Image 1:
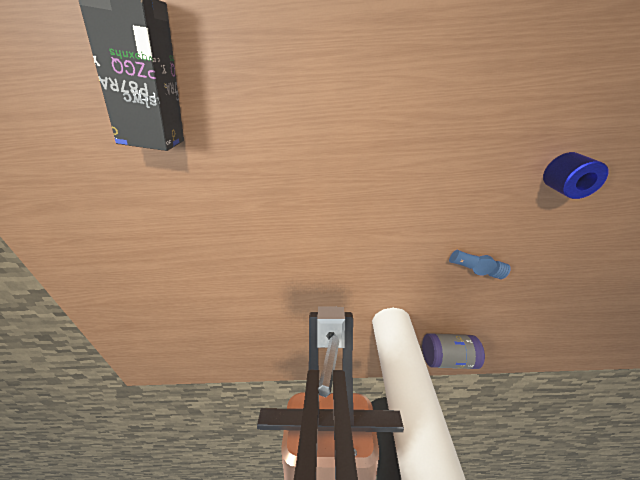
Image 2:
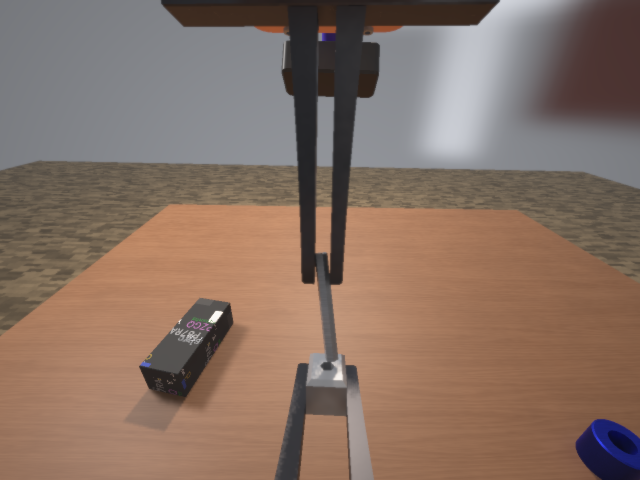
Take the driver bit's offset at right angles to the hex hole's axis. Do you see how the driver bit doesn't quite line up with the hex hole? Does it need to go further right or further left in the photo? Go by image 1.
It needs to go further left.

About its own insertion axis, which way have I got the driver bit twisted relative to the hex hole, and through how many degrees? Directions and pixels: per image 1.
Clockwise, through 14 degrees.

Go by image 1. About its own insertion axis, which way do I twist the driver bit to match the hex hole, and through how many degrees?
Counterclockwise, through 14 degrees.

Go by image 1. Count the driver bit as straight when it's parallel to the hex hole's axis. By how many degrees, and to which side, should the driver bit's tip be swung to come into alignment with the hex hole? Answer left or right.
7 degrees, left

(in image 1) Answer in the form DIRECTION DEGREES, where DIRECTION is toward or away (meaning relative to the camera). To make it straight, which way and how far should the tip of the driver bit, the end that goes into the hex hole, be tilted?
toward 11

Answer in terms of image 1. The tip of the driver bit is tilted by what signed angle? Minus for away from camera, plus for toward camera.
-11°

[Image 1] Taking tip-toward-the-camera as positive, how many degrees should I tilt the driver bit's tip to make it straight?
11 degrees
